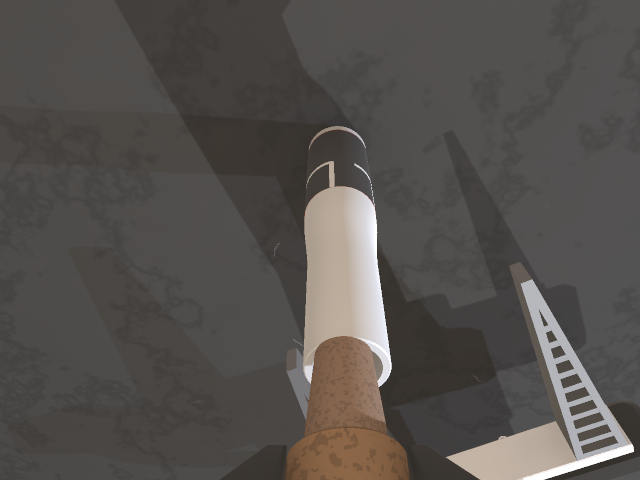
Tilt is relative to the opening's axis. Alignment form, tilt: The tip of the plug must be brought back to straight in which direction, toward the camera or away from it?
The tip must be brought back 3° away from the camera.
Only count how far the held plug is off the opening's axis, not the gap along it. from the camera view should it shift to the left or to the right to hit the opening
to the right
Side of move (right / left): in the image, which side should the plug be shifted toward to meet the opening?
Right
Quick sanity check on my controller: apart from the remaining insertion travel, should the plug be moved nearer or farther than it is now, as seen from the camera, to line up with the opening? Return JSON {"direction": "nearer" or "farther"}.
{"direction": "farther"}
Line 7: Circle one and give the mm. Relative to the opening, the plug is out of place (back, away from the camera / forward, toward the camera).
Forward, toward the camera, 8.2 mm
